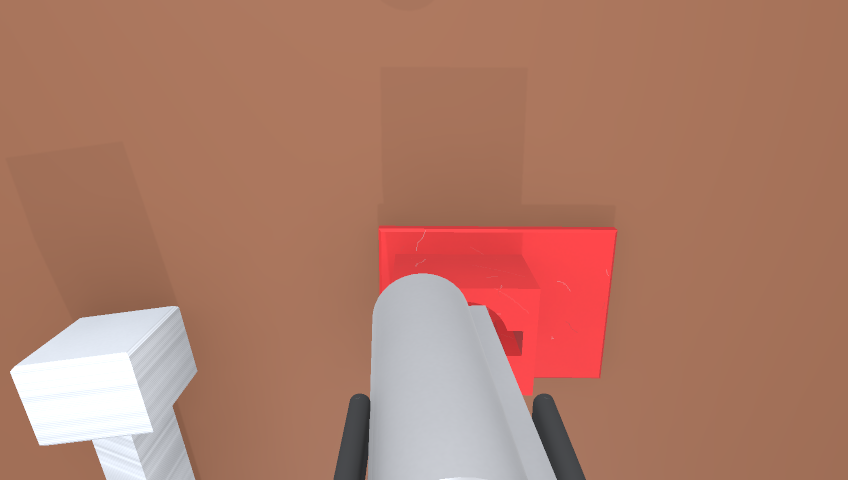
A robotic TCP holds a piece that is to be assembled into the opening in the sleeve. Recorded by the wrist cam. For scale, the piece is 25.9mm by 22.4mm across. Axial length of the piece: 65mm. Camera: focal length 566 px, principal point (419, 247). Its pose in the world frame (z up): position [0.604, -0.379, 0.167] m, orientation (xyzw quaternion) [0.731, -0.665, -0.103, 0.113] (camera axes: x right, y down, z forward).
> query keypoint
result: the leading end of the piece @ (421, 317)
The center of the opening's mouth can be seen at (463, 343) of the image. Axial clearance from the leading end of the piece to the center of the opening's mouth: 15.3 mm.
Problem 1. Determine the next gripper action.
Swing the piece's back end 3.5° left and 2.1° toward the camera, pivoting on its tip. Shift the piece 10 mm right and 16 mm away from the camera. Then push it straight in.
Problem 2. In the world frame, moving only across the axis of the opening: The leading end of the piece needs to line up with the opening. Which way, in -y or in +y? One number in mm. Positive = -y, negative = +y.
13
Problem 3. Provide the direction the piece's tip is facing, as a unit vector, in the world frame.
[0.02, 0.07, -1.00]
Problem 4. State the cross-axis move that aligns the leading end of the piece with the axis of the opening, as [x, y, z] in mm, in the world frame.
[-13.3, -12.7, 0.0]
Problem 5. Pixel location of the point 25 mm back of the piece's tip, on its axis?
(429, 376)
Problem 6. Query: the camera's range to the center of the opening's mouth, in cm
15.2 cm
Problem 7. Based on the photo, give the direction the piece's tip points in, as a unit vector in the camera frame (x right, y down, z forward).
[-0.06, -0.33, 0.94]
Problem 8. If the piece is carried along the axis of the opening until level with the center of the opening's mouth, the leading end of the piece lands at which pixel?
(420, 292)
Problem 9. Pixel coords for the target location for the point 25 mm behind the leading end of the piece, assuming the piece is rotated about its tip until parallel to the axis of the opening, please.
(421, 373)
